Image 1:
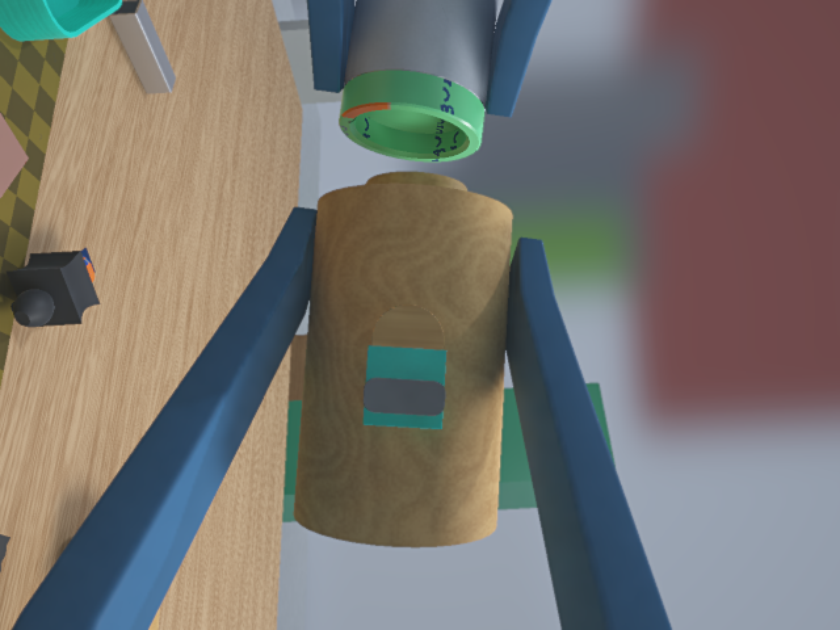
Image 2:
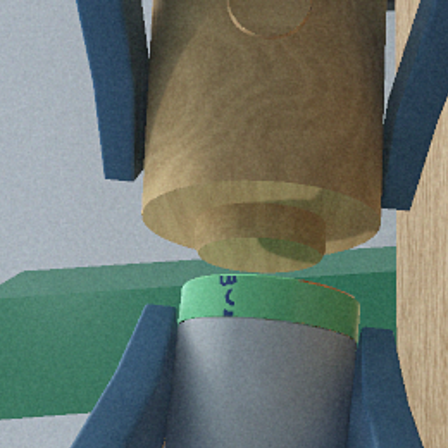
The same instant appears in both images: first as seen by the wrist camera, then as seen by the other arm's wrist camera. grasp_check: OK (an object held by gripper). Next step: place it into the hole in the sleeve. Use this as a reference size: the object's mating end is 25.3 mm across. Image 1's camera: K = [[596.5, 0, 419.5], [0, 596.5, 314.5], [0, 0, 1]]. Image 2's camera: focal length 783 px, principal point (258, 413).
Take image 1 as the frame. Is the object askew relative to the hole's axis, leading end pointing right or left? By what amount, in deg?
4 deg left
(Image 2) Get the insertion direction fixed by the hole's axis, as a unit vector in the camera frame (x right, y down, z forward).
[-0.10, 0.99, -0.08]
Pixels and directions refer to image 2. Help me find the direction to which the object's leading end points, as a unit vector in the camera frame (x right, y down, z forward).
[-0.04, 1.00, -0.08]
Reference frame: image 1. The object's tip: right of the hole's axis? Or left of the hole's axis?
right
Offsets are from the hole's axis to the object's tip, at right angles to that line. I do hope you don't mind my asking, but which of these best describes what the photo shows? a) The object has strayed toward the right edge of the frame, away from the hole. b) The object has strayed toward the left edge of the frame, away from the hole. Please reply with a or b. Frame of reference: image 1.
a
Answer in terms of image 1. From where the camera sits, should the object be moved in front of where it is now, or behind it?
in front
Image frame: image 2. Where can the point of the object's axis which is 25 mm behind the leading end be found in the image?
(264, 132)
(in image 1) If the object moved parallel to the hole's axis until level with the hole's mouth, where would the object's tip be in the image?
(421, 149)
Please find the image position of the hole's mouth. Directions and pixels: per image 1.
(409, 136)
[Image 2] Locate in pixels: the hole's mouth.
(271, 297)
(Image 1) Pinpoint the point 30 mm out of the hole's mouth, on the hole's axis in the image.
(392, 264)
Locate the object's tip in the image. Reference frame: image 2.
(259, 256)
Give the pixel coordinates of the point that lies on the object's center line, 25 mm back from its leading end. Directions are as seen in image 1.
(410, 290)
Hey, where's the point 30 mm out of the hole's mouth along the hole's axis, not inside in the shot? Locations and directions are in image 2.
(287, 140)
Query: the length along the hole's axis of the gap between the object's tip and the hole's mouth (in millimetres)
9.5
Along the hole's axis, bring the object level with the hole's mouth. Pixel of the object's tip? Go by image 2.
(254, 304)
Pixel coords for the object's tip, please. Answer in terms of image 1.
(416, 187)
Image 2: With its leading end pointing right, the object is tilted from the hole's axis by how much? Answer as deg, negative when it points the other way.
4
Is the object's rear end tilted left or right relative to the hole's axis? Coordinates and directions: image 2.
left
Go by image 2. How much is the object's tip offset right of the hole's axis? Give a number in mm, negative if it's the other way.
-3.0
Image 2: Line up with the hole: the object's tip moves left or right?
right
